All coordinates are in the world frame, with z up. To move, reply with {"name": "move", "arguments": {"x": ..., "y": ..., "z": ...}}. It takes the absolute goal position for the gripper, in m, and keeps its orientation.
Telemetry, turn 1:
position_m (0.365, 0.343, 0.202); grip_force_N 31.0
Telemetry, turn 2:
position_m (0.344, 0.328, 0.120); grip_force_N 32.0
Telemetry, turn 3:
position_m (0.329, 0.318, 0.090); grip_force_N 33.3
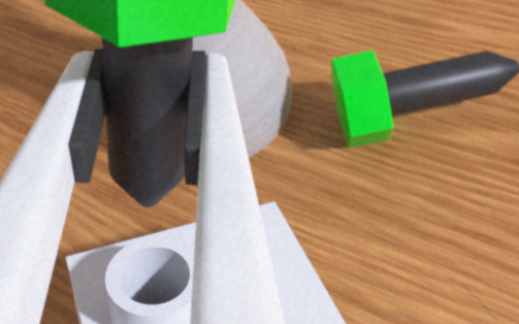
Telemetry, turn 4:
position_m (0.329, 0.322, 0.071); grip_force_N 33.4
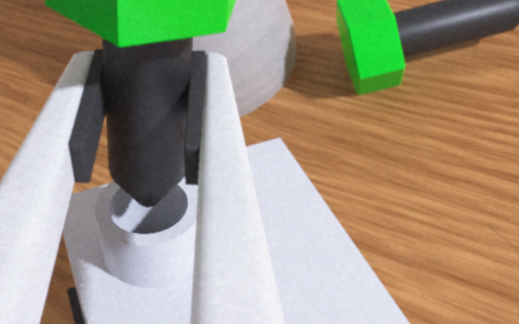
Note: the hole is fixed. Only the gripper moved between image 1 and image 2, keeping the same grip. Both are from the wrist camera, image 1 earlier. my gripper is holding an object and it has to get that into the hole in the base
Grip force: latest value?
33.4 N

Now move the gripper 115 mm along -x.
{"name": "move", "arguments": {"x": 0.214, "y": 0.322, "z": 0.071}}

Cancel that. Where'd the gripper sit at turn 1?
(0.365, 0.343, 0.202)
